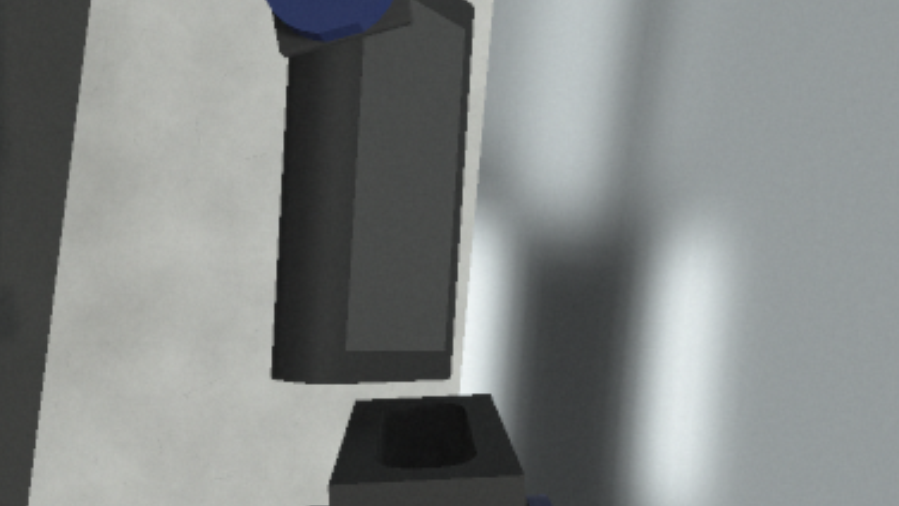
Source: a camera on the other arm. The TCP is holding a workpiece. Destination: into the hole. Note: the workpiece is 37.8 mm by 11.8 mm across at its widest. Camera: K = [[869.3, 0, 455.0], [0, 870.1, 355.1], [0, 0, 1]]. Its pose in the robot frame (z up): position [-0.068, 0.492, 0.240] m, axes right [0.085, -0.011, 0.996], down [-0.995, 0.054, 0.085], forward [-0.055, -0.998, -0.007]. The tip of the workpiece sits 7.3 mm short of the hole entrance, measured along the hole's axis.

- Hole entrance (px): (424, 430)
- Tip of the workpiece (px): (368, 378)
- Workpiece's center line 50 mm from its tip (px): (386, 67)
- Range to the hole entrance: 13.6 cm
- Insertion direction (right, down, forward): [0.04, 0.99, 0.16]
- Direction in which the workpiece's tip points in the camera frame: [-0.06, 1.00, 0.04]
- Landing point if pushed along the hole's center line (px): (370, 422)

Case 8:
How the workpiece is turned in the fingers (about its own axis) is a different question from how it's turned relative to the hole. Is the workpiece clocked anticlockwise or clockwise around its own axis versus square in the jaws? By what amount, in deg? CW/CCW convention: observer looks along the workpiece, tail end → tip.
Clockwise, 24°

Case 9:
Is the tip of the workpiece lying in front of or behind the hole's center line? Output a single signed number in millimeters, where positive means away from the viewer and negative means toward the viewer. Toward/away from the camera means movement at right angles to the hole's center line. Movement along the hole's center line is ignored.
7.2

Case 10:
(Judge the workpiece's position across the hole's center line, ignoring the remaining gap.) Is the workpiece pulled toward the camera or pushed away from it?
pushed

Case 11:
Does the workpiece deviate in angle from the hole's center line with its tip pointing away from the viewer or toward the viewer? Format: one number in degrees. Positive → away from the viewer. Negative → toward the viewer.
-7

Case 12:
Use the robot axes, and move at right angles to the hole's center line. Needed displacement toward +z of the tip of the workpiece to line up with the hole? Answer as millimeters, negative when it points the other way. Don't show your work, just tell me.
9.1

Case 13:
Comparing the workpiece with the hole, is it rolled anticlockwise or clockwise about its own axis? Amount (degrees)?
Clockwise, 36°

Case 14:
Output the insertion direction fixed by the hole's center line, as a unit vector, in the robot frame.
[-0.99, -0.11, 0.12]

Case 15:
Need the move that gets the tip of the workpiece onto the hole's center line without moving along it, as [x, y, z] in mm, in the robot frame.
[0.4, 6.4, 9.1]

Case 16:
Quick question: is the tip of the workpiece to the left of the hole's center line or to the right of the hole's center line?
Left

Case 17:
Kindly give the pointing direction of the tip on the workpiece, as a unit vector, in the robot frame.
[-1.00, 0.01, 0.02]

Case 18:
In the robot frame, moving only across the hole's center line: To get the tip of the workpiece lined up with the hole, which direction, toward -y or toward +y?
+y
